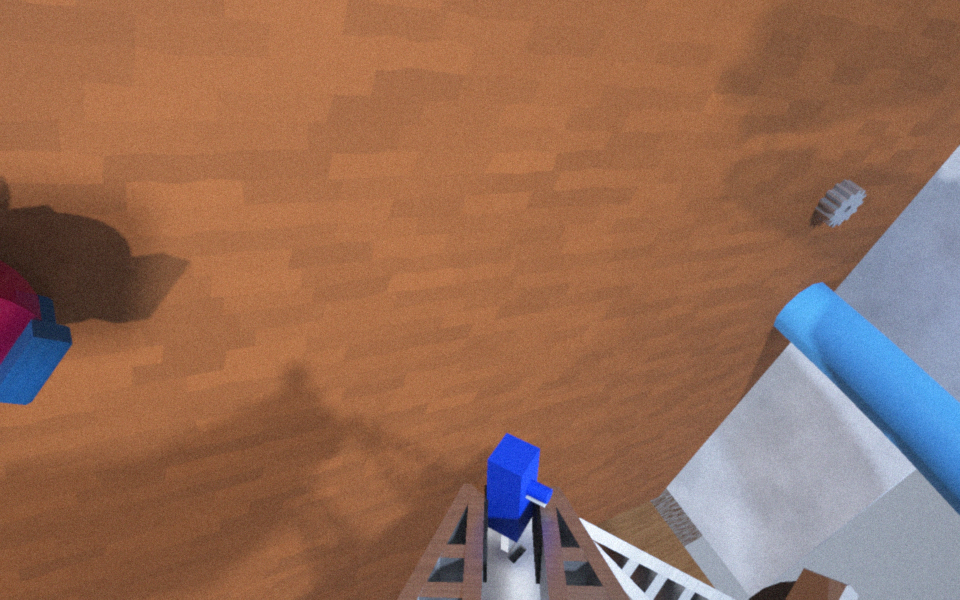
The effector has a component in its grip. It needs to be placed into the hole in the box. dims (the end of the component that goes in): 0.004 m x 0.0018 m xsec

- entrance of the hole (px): [516, 553]
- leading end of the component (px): [508, 543]
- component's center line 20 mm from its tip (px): [511, 491]
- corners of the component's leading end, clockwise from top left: [509, 534], [516, 538], [507, 553], [500, 549]
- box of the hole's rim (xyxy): [507, 543, 526, 564]
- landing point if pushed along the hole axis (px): [509, 548]

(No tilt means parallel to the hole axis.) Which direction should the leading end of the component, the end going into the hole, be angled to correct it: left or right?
right

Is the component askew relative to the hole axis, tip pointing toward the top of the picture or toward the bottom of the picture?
down

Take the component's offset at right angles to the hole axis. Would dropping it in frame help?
Yes

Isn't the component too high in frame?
Yes

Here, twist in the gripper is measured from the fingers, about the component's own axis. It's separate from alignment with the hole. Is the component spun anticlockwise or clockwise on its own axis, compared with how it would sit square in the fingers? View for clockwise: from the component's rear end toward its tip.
clockwise

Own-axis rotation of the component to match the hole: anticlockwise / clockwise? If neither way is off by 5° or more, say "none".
clockwise

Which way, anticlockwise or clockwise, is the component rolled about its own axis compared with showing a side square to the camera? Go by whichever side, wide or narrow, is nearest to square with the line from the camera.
clockwise
